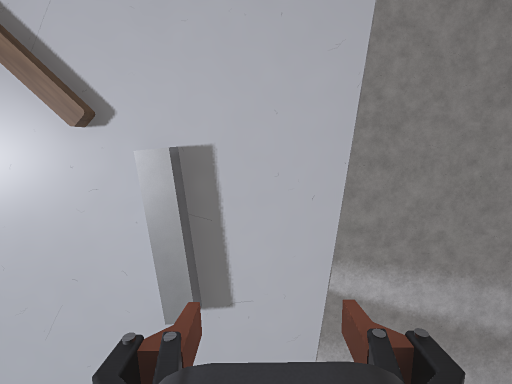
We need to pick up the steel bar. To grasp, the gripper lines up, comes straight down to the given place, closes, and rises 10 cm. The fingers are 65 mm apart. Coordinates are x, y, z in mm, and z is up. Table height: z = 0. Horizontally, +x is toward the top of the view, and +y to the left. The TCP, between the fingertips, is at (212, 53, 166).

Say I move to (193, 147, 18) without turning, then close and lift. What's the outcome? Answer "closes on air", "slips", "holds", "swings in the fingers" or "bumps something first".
holds

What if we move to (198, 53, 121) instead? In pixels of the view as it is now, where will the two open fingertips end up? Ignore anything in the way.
(216, 293) and (319, 291)

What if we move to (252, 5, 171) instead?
(310, 242) and (469, 239)
